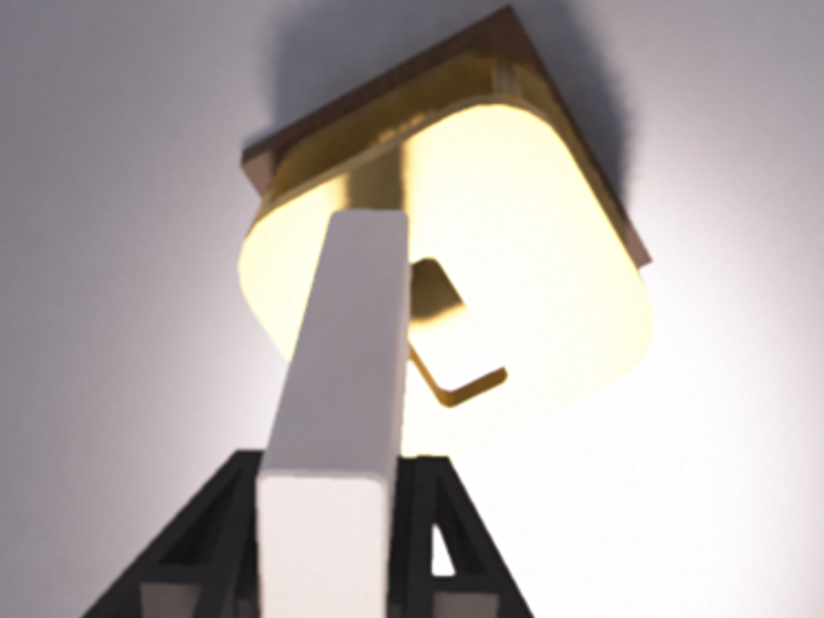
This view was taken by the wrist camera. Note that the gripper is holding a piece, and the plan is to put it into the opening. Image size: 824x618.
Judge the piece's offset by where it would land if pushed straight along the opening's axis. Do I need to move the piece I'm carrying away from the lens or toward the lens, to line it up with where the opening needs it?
I need to move it away from the lens.

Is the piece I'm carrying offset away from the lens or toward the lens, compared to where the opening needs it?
It's offset toward the lens.

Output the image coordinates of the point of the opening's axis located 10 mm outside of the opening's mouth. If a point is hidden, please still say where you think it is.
(438, 363)

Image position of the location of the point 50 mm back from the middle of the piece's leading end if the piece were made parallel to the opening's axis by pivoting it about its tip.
(338, 489)

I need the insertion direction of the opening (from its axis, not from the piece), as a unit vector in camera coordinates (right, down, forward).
[0.03, -0.28, 0.96]

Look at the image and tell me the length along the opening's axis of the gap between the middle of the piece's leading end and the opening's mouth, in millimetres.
20.4 mm

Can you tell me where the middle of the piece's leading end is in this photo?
(369, 289)

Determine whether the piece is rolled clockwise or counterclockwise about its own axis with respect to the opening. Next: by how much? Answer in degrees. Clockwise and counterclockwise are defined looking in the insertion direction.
Clockwise, 31 deg

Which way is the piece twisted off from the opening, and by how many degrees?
Clockwise, 31°

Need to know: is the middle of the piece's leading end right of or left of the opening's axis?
Left

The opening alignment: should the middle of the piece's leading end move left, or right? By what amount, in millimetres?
Right, 12.6 mm

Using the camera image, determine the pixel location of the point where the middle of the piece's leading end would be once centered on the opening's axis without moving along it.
(437, 396)

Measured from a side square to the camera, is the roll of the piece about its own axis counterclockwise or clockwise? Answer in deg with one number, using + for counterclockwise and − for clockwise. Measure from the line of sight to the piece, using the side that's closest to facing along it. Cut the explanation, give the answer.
+8

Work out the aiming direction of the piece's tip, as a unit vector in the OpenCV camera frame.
[0.03, -0.28, 0.96]

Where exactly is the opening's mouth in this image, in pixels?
(439, 334)

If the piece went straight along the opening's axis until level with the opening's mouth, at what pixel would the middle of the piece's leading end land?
(377, 236)
